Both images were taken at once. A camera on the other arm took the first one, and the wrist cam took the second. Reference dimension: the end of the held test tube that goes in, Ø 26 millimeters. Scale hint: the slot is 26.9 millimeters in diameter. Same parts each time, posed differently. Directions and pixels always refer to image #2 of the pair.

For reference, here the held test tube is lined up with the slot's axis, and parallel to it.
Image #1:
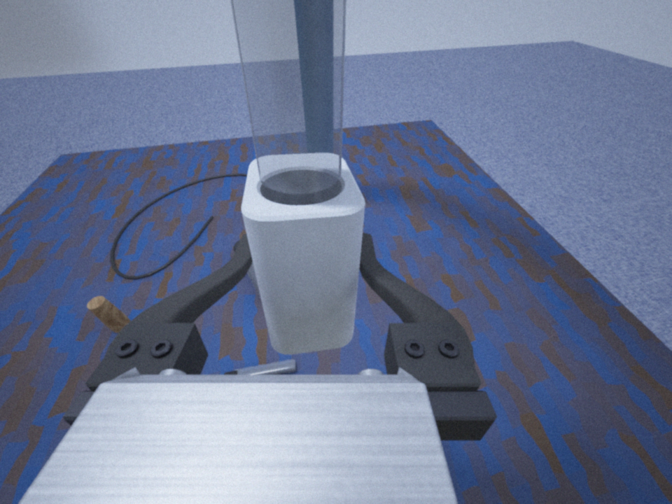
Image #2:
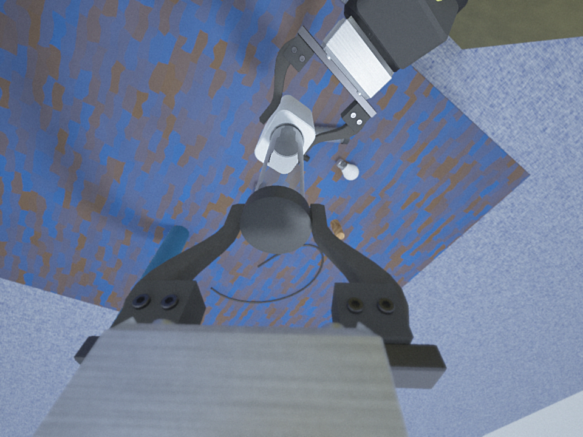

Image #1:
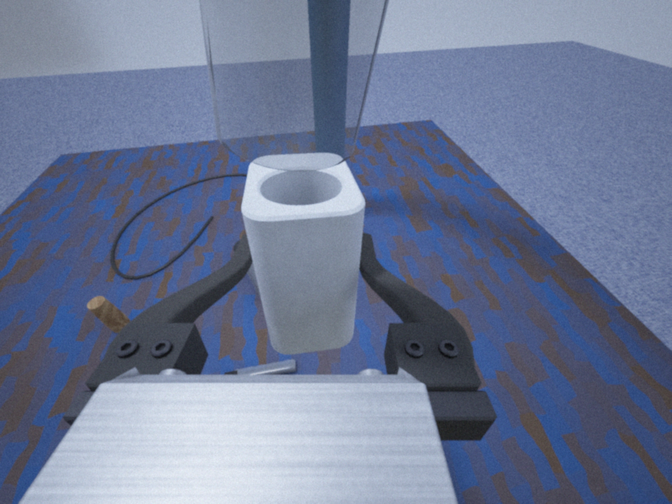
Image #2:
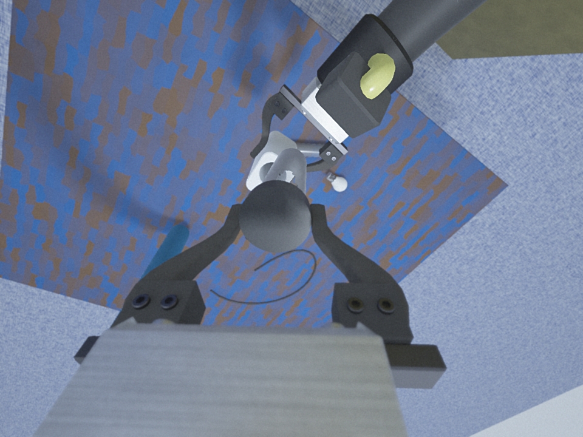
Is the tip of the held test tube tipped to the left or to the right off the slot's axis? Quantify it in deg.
Right, 4 deg

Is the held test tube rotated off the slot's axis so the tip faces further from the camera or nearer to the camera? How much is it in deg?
Further, 11 deg

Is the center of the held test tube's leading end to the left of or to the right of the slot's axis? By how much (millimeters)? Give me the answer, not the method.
Right, 15 mm

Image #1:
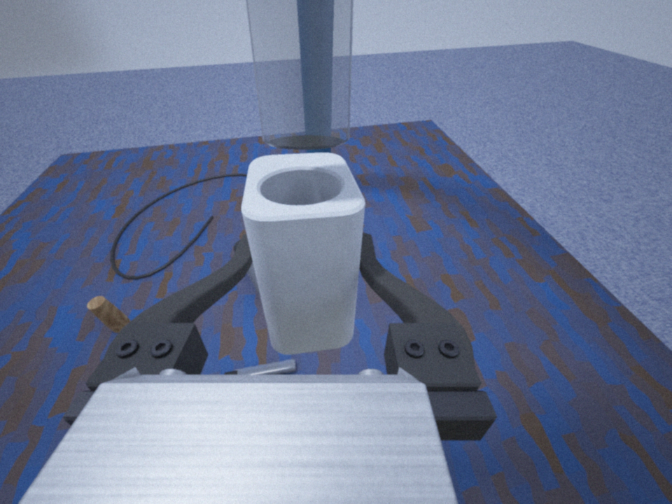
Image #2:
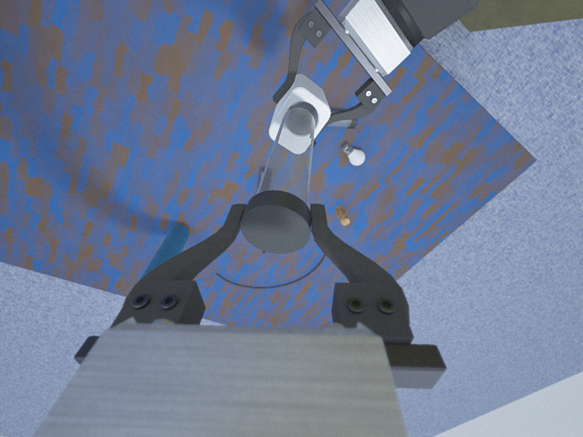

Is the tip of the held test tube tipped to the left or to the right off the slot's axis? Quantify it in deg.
Right, 5 deg

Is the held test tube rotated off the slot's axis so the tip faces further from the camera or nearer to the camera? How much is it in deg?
Nearer, 6 deg

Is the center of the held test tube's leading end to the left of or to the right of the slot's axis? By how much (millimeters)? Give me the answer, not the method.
Left, 3 mm

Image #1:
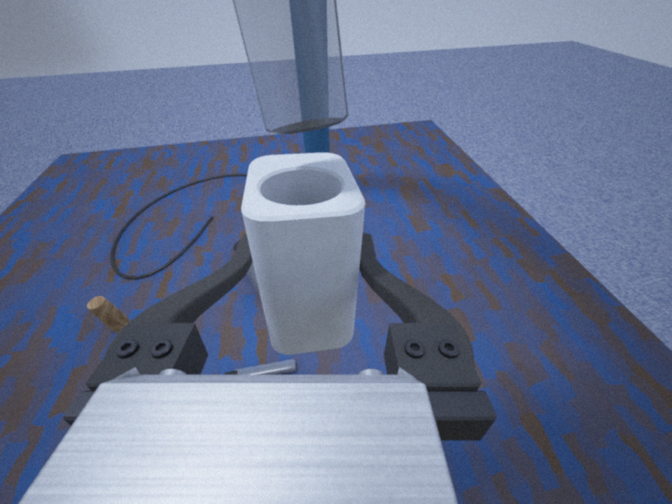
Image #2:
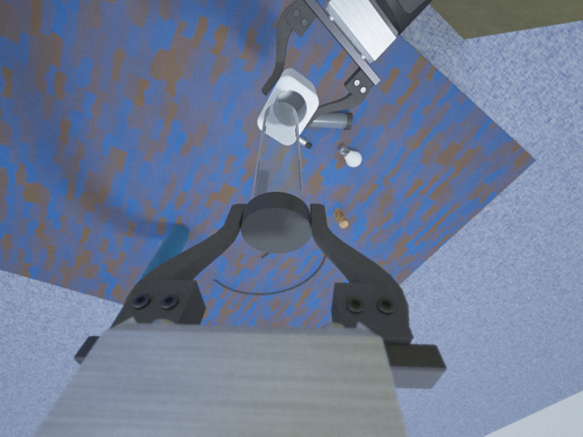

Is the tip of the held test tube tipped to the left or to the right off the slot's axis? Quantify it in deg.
Left, 2 deg

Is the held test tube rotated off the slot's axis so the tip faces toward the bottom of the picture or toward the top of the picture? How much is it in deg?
Up, 11 deg

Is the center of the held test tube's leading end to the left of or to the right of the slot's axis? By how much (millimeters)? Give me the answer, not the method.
Left, 6 mm

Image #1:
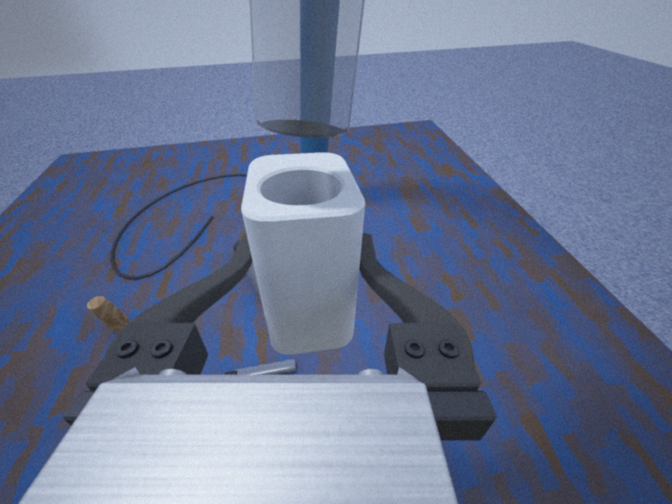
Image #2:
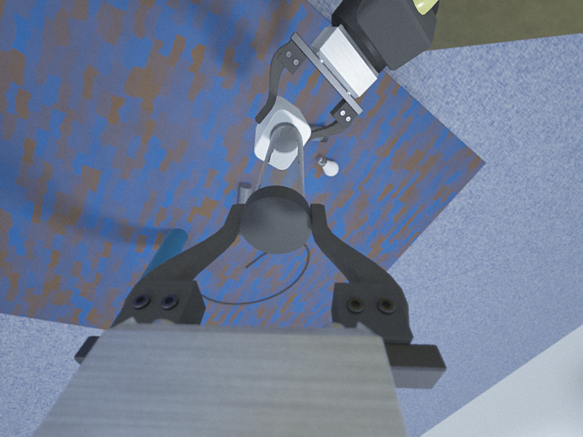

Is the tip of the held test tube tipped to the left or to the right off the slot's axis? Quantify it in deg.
Right, 7 deg

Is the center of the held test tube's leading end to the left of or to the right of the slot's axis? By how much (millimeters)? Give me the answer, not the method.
Right, 1 mm

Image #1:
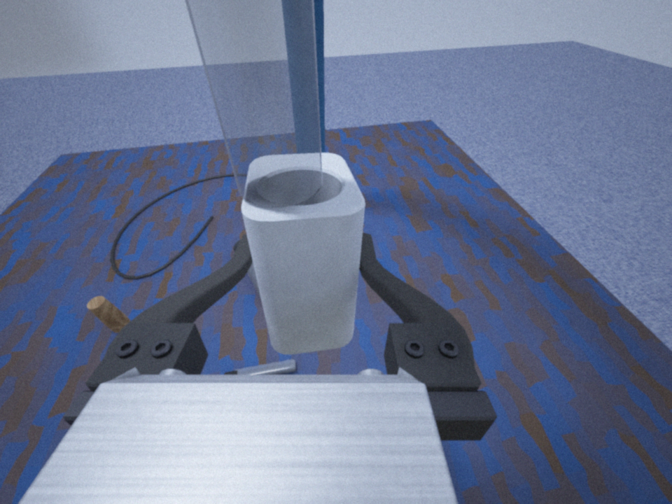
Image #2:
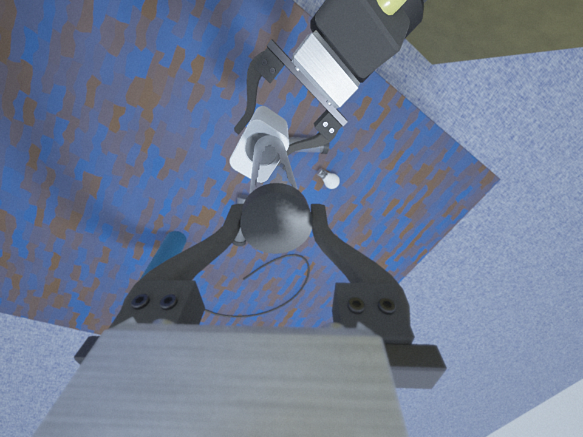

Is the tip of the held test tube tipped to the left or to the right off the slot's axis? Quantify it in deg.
Left, 4 deg

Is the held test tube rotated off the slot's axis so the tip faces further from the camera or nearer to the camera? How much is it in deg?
Further, 3 deg

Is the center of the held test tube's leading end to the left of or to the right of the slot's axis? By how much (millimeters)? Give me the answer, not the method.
Right, 7 mm
